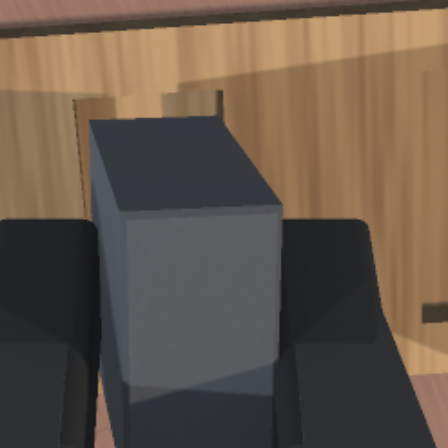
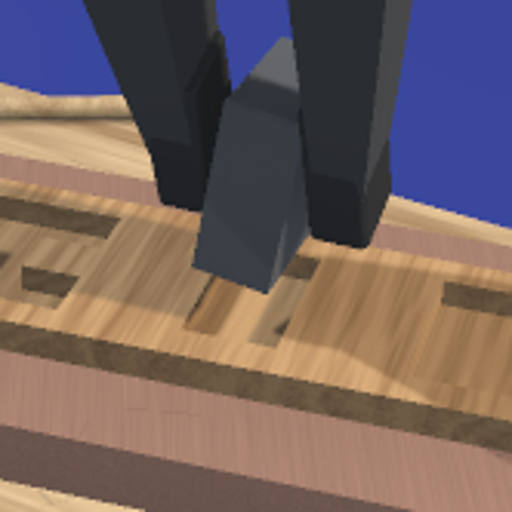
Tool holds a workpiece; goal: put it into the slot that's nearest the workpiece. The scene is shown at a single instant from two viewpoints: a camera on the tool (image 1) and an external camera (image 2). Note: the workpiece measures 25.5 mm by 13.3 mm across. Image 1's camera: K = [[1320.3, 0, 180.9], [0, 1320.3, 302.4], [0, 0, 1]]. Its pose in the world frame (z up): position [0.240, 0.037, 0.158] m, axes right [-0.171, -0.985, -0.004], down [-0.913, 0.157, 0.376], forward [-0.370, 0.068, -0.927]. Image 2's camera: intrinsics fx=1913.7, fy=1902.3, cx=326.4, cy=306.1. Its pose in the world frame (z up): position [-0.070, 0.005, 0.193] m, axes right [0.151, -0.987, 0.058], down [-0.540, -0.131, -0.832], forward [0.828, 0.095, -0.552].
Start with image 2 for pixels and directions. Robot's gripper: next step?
Tilt the workpiece's back end 8 deg left and 2 deg farther from the camera, pivoting on its leading end. Turn it 4 deg counterclockwise, as seen from its back end. Move the workpiece 1.2 mm closer to the camera. Then push it straight in.
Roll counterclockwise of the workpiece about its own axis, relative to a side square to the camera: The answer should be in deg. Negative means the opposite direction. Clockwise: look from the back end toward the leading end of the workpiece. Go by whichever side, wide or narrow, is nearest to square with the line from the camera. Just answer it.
-14
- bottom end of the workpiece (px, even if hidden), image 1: (154, 234)
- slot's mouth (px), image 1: (157, 219)
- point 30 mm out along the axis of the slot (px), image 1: (150, 323)
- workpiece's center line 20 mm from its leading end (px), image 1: (181, 303)
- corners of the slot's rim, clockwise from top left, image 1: (72, 99), (222, 89), (236, 331), (97, 339)
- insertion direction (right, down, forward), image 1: [0.00, -0.38, 0.93]
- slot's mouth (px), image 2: (253, 293)
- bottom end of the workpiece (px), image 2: (256, 245)
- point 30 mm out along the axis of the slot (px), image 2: (259, 136)
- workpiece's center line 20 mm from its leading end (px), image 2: (278, 143)
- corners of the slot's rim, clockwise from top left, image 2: (231, 242), (321, 259), (276, 348), (180, 329)
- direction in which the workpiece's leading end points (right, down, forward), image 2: [-0.20, 0.79, 0.57]
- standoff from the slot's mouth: 8.8 mm
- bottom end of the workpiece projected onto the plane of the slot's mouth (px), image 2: (254, 289)
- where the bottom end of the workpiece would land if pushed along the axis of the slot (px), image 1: (155, 209)
